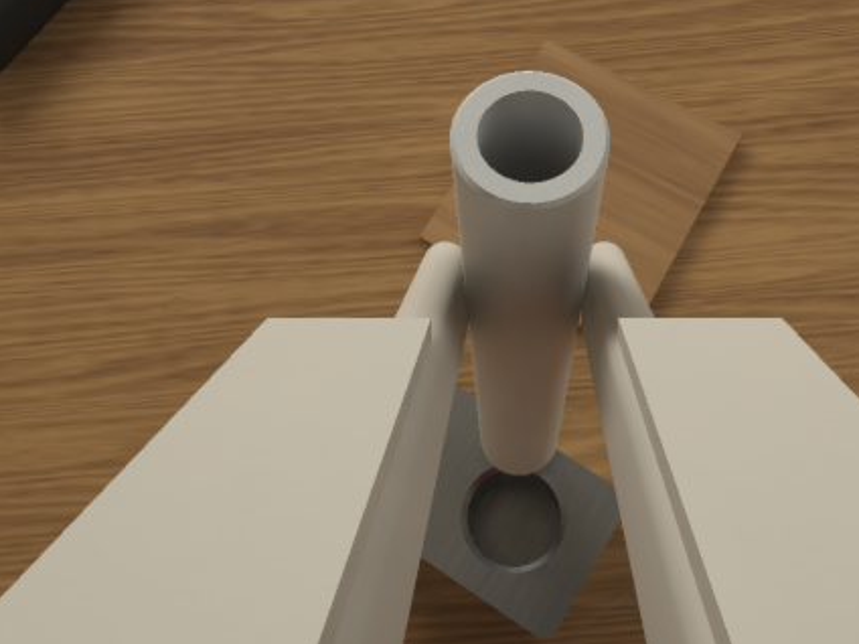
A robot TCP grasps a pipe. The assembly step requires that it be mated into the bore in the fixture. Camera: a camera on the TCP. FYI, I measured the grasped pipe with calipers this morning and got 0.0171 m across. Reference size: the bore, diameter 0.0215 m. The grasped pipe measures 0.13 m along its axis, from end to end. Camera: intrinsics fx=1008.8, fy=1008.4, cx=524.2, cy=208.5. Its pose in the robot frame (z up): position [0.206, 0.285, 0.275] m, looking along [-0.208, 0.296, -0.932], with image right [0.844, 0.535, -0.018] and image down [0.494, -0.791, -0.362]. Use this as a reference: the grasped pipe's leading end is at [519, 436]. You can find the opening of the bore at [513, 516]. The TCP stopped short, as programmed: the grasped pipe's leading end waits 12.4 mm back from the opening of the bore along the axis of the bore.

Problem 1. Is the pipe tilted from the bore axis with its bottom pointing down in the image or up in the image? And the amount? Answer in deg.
5° down

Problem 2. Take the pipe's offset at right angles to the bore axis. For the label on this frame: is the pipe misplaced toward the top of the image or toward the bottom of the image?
Top

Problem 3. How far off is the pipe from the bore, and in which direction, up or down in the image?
16.1 mm up

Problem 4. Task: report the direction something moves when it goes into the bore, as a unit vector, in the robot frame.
[0.00, 0.00, -1.00]

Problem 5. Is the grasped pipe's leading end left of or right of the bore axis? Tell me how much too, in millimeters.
1.5 mm right

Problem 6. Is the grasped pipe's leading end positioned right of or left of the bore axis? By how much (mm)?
1.5 mm right

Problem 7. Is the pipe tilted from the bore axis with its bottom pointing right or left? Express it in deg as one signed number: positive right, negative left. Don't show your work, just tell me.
-2

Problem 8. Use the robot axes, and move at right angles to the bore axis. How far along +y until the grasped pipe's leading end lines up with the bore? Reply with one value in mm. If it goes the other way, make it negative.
-14.4

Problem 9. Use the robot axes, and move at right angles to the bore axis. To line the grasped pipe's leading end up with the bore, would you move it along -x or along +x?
+x

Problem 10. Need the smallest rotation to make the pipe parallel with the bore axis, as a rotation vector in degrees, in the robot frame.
[5, 1, 0]

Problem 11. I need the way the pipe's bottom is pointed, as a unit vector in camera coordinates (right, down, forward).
[-0.01, 0.45, 0.89]

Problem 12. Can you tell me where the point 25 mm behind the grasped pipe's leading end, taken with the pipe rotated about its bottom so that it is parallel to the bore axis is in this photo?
[516, 416]

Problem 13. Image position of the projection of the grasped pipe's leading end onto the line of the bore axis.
[512, 512]

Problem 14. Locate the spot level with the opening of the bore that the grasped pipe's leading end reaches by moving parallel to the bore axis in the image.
[520, 444]
